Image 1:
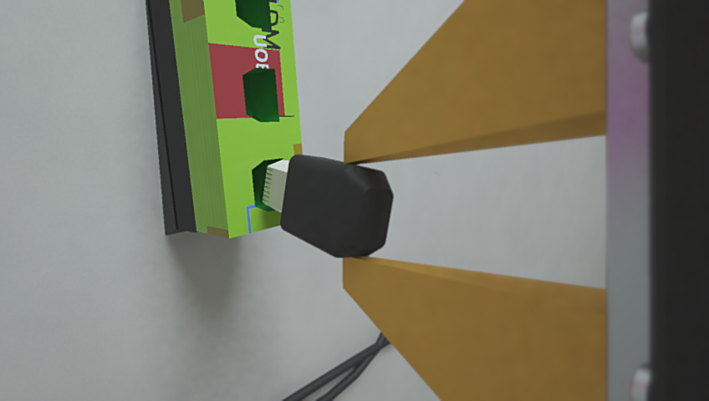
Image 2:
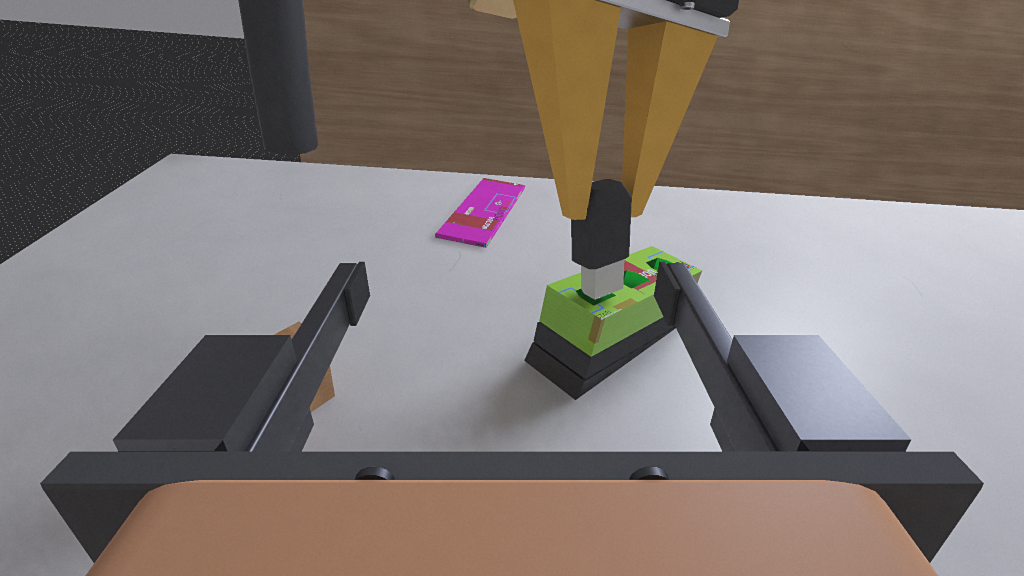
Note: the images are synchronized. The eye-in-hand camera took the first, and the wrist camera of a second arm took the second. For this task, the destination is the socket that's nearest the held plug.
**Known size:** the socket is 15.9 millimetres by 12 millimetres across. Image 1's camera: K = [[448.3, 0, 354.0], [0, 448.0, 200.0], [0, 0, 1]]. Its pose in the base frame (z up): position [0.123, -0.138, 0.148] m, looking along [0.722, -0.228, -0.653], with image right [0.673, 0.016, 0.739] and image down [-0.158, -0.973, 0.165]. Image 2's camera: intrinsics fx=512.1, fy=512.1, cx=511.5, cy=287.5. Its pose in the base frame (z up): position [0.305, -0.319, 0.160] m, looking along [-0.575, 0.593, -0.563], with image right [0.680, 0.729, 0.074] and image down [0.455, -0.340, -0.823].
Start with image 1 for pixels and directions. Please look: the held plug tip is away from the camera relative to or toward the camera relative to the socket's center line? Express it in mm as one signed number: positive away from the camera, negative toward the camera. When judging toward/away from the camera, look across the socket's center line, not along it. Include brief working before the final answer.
Image 1: leading end at [281, 185], socket at [269, 185]
Image 2: leading end at [599, 289], socket at [594, 293]
Let g be the gap along the axis, d the offset away from image 1's camera, and s the offset downward in image 1
s ≈ -0.4 mm
In image 1 it looks 3.6 mm out along the axis: 0.6 g + 0.8 d = 3.6
In image 2 it looks 2.4 mm out along the axis: 0.88 g - 0.32 d - 0.36 s = 2.4
Solving: g = 3.3 mm, d = 2.0 mm
Answer: 2.0
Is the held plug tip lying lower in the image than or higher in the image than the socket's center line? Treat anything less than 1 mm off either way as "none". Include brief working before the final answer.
Leading end at [281, 185], socket at [269, 185]
Gap along the axis ≈ 3.3 mm
Pushed straight in, it lands at [275, 184]
Its miss has a component of 1.2 px up in the image
Scale that way ≈ 3.25 px/mm
Offset = 1.2 / 3.25 = 0.4 mm
Answer: none
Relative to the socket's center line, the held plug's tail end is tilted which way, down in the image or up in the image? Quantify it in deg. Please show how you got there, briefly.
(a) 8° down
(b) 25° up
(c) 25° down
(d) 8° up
Leading end at [281, 185]
30 mm back along its center line: [337, 205]
If it were straight, that would be at [354, 190]
The difference has a component of 16.5 px down in the image
At about 3.9 px/mm, that's 16.5 / 3.9 = 4.2 mm
Its tail end leans asin(4.2 / 30) = 8° that way, so its leading end points up in the image
Answer: a
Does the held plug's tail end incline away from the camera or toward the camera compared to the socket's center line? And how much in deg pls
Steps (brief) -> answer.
Leading end at [281, 185]
30 mm back along its center line: [337, 205]
If it were straight, that would be at [354, 190]
The difference has a component of 13.4 px toward the camera
At about 2.68 px/mm, that's 13.4 / 2.68 = 5.0 mm
Its tail end leans asin(5.0 / 30) = 10° that way, so its leading end points away from the camera
Answer: toward, 10°
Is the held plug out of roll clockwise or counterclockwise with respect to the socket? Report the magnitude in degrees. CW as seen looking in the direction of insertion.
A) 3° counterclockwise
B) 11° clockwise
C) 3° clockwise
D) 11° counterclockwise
B
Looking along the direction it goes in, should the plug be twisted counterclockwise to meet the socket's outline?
Yes.
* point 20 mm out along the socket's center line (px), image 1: [313, 188]
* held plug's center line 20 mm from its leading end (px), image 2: [600, 245]
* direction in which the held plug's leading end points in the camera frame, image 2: [0.06, 0.89, 0.45]
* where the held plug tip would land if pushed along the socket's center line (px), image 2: [598, 296]
